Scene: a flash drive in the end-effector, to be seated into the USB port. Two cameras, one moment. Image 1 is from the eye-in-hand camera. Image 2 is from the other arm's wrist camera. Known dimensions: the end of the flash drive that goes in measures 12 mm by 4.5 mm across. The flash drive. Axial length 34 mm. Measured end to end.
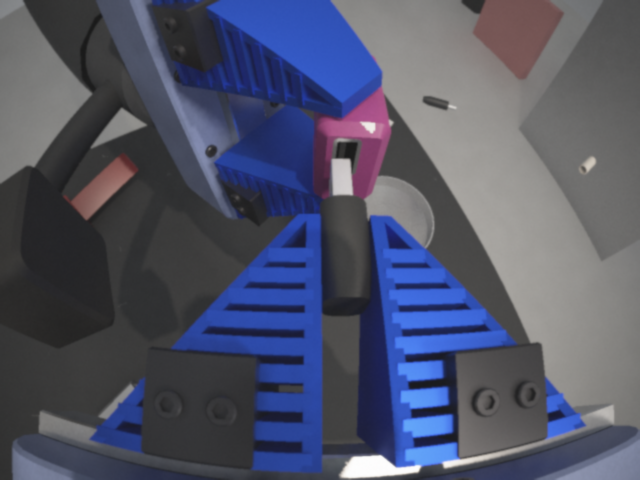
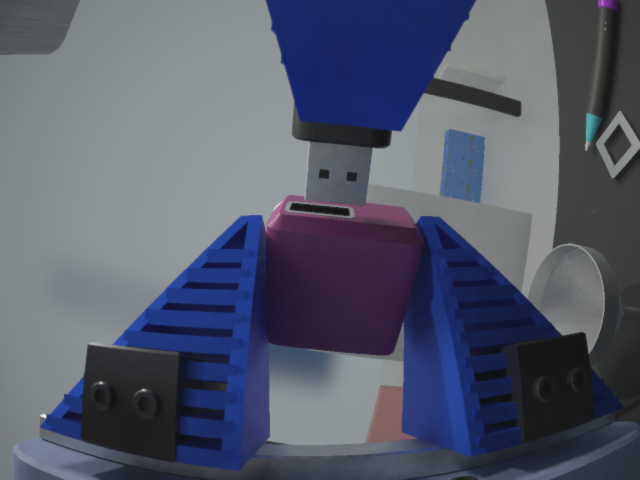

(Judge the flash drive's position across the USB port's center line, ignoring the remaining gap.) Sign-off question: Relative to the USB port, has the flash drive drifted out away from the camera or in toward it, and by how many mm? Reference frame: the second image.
In toward the camera, 1.4 mm

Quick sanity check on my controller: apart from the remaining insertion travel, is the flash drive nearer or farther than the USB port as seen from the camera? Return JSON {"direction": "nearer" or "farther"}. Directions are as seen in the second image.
{"direction": "nearer"}

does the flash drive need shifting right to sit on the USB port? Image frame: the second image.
no

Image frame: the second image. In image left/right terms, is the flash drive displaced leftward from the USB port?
No

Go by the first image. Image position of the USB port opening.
[345, 157]

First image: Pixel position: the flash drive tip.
[339, 173]

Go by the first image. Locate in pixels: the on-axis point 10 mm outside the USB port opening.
[347, 191]

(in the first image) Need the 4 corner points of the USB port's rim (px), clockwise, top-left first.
[337, 140], [358, 141], [352, 173], [333, 172]

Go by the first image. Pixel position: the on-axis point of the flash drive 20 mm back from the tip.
[342, 246]

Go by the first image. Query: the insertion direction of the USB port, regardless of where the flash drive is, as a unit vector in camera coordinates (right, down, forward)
[0.01, -0.91, 0.42]

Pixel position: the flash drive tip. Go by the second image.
[334, 200]

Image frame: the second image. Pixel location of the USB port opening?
[320, 209]

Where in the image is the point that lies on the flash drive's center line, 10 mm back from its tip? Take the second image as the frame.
[339, 151]

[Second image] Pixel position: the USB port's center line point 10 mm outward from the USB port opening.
[324, 162]

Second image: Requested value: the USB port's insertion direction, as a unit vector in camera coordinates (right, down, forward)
[-0.07, 0.90, 0.43]

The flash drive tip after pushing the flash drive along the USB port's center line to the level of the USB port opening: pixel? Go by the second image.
[333, 213]

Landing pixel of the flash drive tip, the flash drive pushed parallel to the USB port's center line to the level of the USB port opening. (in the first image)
[338, 164]
